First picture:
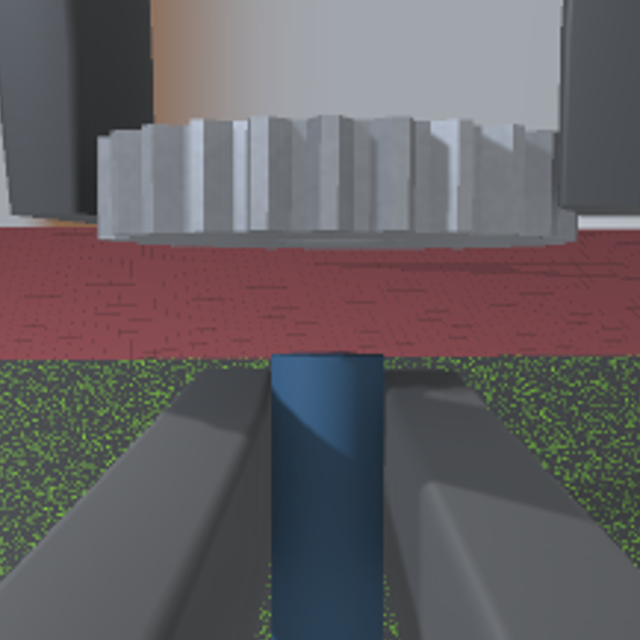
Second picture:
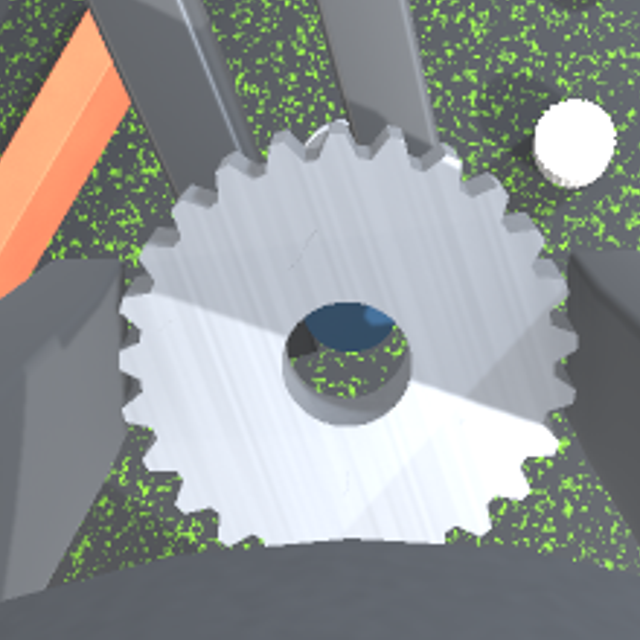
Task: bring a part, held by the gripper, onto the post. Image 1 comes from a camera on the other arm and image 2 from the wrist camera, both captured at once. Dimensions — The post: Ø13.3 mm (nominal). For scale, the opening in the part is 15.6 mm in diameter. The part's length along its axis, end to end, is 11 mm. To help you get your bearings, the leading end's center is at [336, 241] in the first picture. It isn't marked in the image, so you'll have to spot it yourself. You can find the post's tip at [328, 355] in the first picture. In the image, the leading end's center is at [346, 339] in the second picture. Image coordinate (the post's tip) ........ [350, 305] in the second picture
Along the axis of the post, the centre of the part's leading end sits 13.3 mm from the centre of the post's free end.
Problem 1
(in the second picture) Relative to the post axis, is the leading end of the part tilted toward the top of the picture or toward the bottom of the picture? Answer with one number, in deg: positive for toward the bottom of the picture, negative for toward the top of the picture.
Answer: 0.0
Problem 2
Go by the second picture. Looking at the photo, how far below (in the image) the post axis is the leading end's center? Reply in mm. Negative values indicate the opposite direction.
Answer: 1.0
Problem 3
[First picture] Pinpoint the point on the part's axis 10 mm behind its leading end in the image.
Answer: [337, 154]
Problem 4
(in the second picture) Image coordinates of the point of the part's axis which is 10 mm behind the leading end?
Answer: [346, 362]
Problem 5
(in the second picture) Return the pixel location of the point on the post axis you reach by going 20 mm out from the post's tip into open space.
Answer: [351, 347]
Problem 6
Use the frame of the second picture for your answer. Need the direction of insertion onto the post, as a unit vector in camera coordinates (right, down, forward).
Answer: [-0.01, -0.26, 0.96]
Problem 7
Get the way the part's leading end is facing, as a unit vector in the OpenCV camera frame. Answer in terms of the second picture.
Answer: [0.00, -0.26, 0.96]
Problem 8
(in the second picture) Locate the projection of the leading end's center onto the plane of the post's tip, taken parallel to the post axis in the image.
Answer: [346, 312]
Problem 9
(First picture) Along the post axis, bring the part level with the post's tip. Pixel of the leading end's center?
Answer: [335, 354]
